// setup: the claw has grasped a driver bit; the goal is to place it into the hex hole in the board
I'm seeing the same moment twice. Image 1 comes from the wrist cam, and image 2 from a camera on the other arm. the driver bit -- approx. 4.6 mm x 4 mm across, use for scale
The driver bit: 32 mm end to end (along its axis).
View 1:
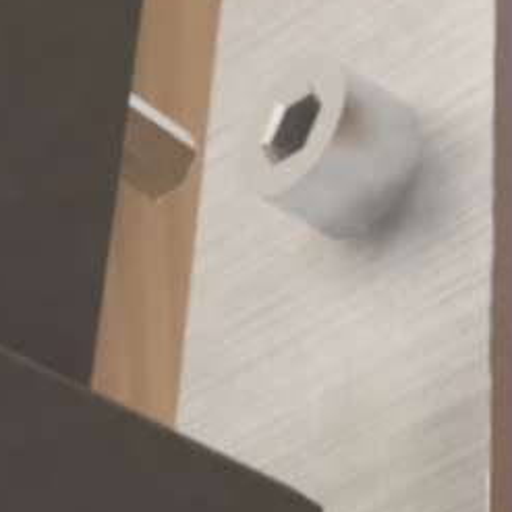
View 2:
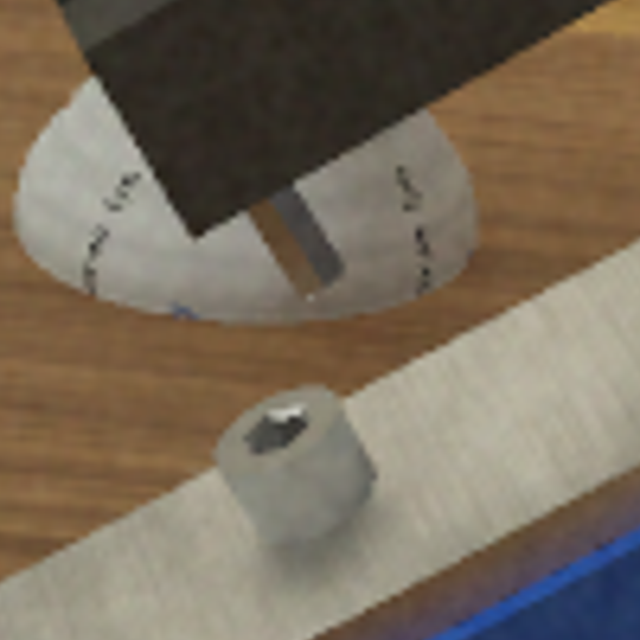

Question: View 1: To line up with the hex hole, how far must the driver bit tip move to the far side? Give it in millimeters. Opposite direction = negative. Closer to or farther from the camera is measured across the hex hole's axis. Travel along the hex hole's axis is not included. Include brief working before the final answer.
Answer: View 1: leading end at (175,169), hex hole at (290,124)
View 2: leading end at (322,281), hex hole at (276,430)
Let g be the gap along the axis, d the offset away from view 1's camera, and s the offset downward in view 1
s ≈ 5.8 mm
In view 1 it looks 4.6 mm out along the axis: 0.86 g + 0.51 d - 0.01 s = 4.6
In view 2 it looks 7.7 mm out along the axis: 0.88 g - 0.33 d - 0.33 s = 7.7
Solving: g = 8.8 mm, d = -5.7 mm
Answer: 5.7
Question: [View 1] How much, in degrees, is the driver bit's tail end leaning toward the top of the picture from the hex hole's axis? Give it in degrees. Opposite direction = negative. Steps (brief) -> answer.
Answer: Leading end at (175,169)
10 mm back along its center line: (47,83)
If it were straight, that would be at (38,96)
The difference has a component of 15.5 px toward the top of the picture
At about 17.67 px/mm, that's 15.5 / 17.67 = 0.9 mm
Its tail end leans asin(0.9 / 10) = 5° that way, so its leading end points toward the bottom of the picture
Answer: 5
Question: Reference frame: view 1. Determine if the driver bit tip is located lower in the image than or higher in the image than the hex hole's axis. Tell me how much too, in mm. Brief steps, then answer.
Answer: Leading end at (175,169), hex hole at (290,124)
Gap along the axis ≈ 8.8 mm
Pushed straight in, it lands at (285,229)
Its miss has a component of 93.9 px toward the bottom of the picture
Scale that way ≈ 16.08 px/mm
Offset = 93.9 / 16.08 = 5.8 mm
Answer: lower, 5.8 mm
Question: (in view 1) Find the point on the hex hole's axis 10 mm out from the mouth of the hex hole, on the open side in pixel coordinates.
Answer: (168,54)
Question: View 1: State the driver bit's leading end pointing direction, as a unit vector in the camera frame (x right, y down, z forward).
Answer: [0.63, 0.53, 0.57]
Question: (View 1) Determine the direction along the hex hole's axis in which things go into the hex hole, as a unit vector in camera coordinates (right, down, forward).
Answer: [0.68, 0.46, 0.57]
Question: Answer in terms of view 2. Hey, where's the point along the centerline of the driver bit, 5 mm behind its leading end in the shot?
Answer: (287,226)
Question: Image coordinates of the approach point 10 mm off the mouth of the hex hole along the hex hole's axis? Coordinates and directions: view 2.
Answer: (215,323)
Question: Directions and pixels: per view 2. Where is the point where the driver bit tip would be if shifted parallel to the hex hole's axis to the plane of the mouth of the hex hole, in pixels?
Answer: (373,375)
